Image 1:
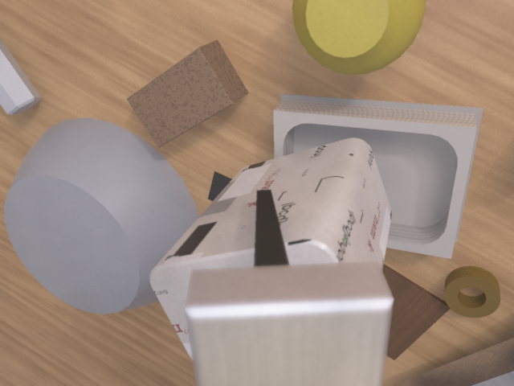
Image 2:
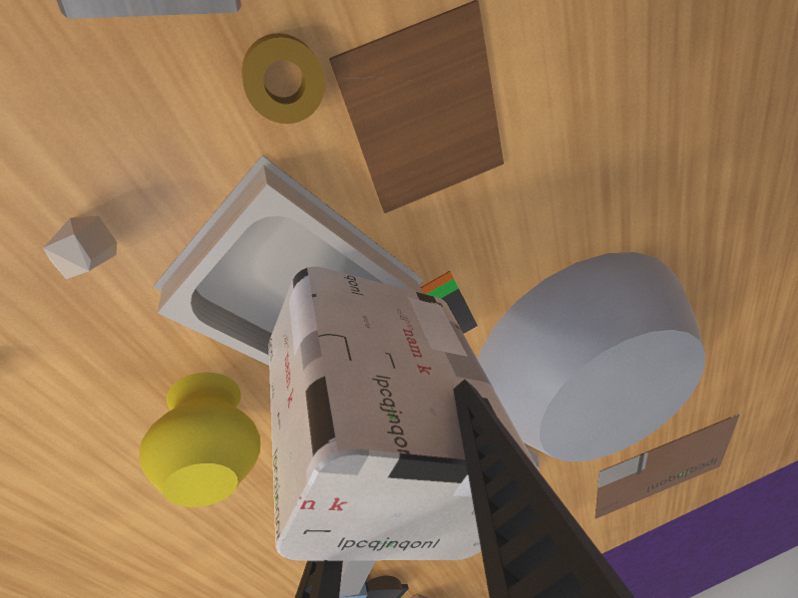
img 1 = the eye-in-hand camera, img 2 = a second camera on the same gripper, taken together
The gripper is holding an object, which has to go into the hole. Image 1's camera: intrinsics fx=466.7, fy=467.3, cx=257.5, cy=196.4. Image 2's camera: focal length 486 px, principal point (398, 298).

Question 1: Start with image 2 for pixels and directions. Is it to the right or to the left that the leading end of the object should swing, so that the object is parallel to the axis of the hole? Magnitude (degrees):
left, 2 degrees
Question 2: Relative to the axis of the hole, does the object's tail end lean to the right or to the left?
left
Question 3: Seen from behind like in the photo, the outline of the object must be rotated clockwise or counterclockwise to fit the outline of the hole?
clockwise
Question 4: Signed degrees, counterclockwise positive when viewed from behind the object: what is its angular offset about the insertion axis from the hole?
+21
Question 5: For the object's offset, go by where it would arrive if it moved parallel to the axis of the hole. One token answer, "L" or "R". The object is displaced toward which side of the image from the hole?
R
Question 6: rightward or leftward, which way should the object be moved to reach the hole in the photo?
leftward
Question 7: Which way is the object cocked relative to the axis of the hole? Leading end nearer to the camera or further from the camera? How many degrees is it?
further, 2 degrees
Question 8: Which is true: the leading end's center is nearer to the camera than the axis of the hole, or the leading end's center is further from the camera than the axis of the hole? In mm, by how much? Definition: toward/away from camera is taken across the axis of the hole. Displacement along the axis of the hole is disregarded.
further, 12.3 mm
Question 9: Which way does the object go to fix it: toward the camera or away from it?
Toward the camera, 12.3 mm.
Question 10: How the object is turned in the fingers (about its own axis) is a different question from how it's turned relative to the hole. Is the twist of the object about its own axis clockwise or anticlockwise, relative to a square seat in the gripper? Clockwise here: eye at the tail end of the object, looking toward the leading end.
anticlockwise
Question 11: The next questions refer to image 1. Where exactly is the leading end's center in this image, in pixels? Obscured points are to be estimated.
(311, 195)
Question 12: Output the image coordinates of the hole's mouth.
(362, 184)
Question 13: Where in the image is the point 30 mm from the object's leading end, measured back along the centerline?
(292, 233)
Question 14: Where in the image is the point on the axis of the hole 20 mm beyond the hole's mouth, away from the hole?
(352, 209)
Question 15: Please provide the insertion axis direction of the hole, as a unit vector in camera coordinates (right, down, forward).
[0.36, -0.46, 0.81]
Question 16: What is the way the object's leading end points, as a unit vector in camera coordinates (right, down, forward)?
[0.32, -0.45, 0.84]
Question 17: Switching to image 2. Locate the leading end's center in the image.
(360, 326)
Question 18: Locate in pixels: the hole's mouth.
(305, 307)
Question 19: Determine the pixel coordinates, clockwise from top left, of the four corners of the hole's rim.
(269, 202), (415, 305), (331, 385), (176, 310)
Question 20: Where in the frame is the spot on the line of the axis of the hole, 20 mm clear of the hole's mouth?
(314, 345)
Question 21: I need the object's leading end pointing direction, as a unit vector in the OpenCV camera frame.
[-0.24, -0.56, 0.79]
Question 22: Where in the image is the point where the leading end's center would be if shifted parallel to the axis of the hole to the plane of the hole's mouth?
(358, 321)
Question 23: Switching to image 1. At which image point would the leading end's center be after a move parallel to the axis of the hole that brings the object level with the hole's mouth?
(313, 192)
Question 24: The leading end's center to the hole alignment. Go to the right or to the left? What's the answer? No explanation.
right
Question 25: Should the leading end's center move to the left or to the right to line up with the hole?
right
